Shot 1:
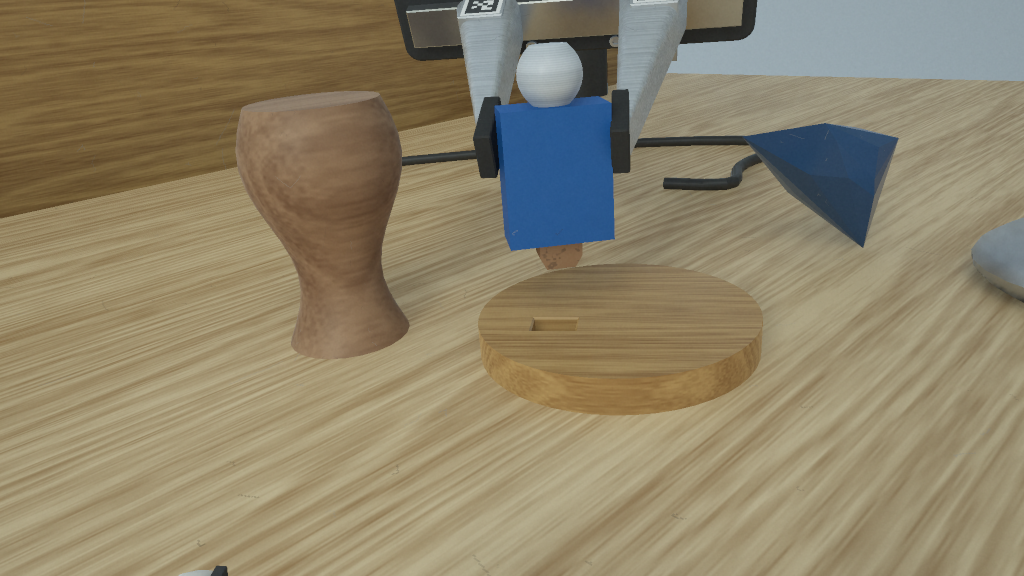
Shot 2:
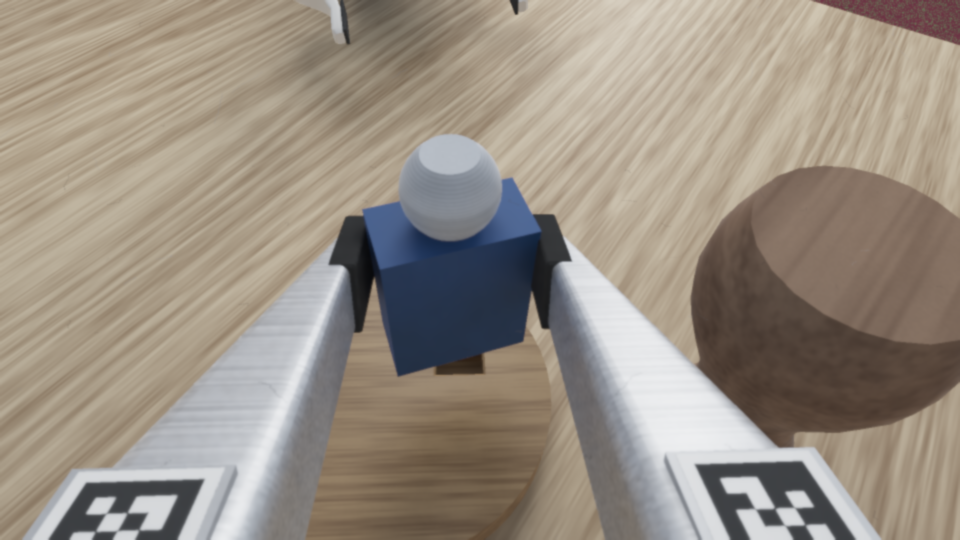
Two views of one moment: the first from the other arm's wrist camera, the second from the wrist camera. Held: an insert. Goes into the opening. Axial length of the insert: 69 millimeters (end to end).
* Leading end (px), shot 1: x=559, y=265
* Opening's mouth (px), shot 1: x=554, y=323
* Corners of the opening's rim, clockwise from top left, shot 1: x=534, y=317, x=577, y=317, x=575, y=329, x=530, y=329
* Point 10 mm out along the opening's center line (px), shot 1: x=552, y=295
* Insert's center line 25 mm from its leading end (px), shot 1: x=555, y=191
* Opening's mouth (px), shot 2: x=459, y=359
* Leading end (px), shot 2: x=452, y=351
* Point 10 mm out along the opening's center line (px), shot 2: x=459, y=342
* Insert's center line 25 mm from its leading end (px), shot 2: x=451, y=297
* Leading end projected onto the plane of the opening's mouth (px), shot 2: x=453, y=382
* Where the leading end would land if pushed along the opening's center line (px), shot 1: x=562, y=314
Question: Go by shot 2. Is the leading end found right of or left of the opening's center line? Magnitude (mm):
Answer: 1.9 mm left
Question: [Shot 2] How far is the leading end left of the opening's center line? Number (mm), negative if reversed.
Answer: 1.9
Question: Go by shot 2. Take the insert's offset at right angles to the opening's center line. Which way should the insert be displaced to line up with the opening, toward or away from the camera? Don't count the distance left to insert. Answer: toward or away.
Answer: away
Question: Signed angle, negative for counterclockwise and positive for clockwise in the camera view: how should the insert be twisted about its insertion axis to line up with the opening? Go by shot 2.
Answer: 16°
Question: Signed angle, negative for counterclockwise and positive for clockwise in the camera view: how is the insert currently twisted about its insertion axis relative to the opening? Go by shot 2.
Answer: -16°
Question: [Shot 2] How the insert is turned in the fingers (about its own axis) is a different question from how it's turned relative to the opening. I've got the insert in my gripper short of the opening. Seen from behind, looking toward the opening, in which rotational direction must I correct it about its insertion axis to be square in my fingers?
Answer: Clockwise
